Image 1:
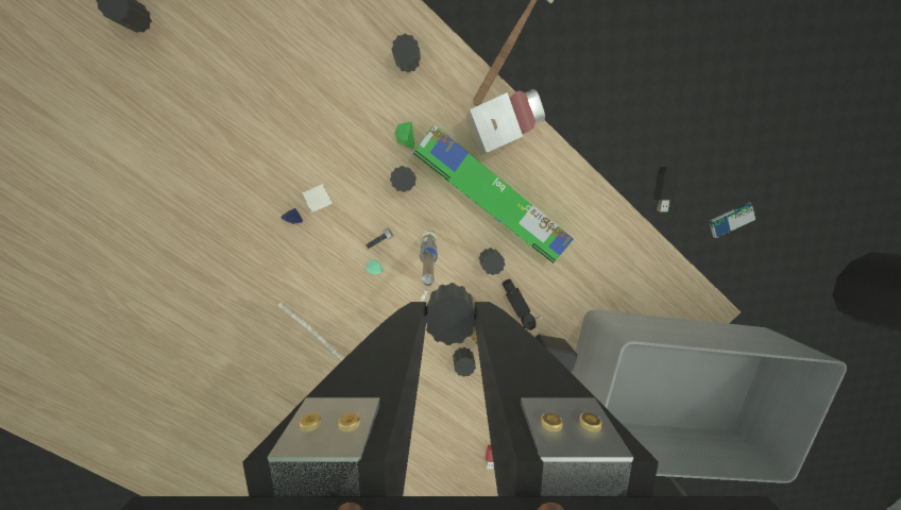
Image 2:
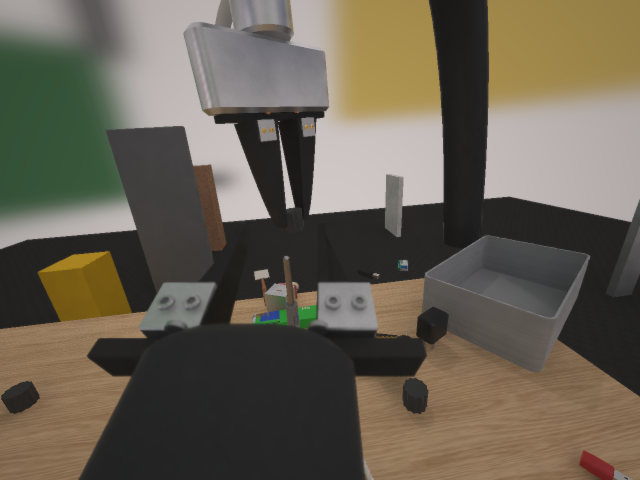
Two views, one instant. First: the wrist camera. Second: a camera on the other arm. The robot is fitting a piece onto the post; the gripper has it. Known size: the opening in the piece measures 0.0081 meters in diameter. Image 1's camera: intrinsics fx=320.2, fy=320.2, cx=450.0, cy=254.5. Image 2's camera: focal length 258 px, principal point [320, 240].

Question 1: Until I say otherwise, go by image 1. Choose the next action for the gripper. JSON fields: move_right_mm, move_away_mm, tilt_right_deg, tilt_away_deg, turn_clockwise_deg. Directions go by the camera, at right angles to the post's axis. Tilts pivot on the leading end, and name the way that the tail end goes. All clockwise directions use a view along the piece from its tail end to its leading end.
{"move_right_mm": -11.8, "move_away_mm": -4.6, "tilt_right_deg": 4, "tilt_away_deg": 3, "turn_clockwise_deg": 0}
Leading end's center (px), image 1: [450, 304]
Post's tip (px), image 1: [428, 280]
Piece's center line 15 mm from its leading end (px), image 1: [450, 315]
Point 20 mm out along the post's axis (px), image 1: [427, 292]
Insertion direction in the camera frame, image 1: [-0.06, -0.24, 0.97]
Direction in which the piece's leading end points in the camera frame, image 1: [0.01, -0.18, 0.98]
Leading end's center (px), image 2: [293, 229]
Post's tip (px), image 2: [286, 256]
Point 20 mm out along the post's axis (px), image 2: [284, 239]
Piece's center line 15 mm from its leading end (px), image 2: [291, 216]
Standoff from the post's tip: 29.5 mm
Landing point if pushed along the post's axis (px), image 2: [296, 254]
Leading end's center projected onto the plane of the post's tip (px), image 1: [447, 286]
